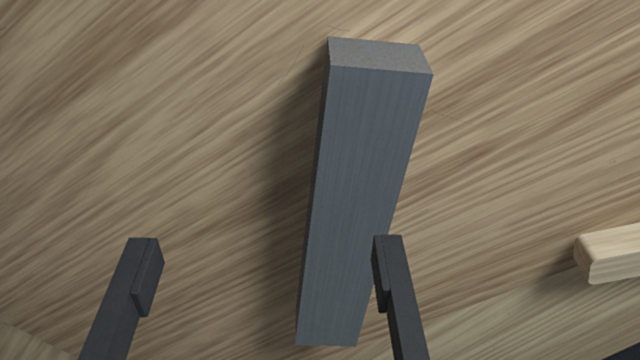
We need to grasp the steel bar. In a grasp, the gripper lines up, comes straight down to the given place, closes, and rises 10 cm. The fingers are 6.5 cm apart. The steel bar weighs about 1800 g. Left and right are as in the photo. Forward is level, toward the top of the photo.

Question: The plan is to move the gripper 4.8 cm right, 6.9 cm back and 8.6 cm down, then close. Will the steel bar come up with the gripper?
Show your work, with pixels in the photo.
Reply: Open fingertips: (314, 216) and (430, 214)
Their height above the table: 0.8 cm
Way in: a finger hits the steel bar at (310, 250).
Answer: No
